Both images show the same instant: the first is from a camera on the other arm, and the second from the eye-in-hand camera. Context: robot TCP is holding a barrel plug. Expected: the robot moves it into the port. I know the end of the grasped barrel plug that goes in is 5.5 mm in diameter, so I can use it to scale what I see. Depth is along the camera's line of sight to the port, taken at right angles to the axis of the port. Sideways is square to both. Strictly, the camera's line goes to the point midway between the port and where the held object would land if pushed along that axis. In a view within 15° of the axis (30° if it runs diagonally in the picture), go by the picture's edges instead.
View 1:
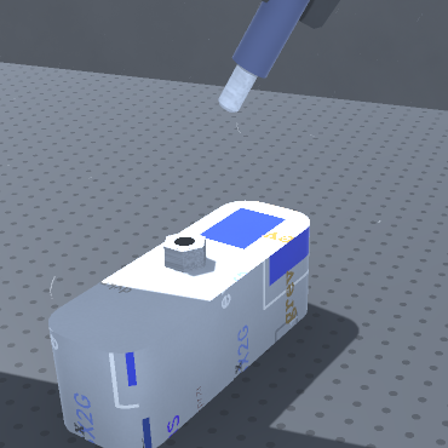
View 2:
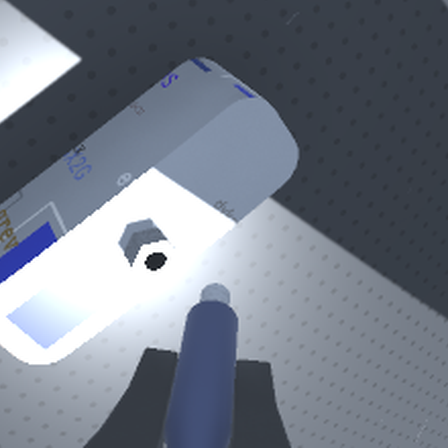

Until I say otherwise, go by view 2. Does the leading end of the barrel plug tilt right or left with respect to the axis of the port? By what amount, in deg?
20 degrees right
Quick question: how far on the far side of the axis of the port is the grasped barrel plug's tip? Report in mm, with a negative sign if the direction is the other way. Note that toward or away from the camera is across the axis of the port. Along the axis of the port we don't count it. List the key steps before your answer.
View 2: leading end at [215, 293], port at [155, 261]
View 1: leading end at [226, 108], port at [184, 241]
Let g be the gap along the axis, d the offset away from view 2's camera, and s the offset to the right in view 2
s ≈ 6.4 mm
In view 2 it looks 11.6 mm out along the axis: 0.64 g + 0.76 d - 0.02 s = 11.6
In view 1 it looks 31.2 mm out along the axis: 0.9 g + 0.31 d - 0.32 s = 31.2
Solving: g = 44.5 mm, d = -22.1 mm
Answer: -22.1
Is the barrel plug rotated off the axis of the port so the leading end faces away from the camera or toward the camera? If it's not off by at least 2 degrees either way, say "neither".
Away
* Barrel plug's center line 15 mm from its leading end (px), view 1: [257, 51]
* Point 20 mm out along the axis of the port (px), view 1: [181, 175]
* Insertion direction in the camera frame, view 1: [0.01, 0.84, 0.54]
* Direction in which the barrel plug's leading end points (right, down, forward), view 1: [-0.49, 0.75, 0.44]
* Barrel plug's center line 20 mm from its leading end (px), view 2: [208, 348]
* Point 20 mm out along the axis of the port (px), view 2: [186, 305]
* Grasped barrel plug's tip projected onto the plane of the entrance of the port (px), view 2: [136, 187]
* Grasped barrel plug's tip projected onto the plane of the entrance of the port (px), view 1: [230, 272]
